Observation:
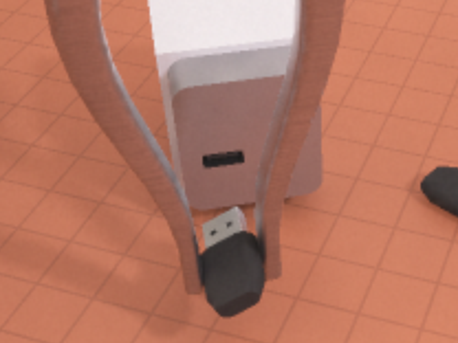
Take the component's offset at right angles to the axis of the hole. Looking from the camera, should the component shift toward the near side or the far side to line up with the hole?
Near side

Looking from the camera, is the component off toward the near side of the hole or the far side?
Far side

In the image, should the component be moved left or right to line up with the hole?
Right

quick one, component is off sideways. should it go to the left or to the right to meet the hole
to the right

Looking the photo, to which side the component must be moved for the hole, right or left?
Right

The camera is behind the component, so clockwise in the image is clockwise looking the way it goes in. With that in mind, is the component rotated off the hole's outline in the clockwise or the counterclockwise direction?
It's rotated off in the counterclockwise direction.

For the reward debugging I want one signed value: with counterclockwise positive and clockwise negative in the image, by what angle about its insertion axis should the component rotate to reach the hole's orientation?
-26.4°

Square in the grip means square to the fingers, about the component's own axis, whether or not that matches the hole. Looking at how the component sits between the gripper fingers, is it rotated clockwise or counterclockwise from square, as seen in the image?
Counterclockwise

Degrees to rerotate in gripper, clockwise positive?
+26.4°
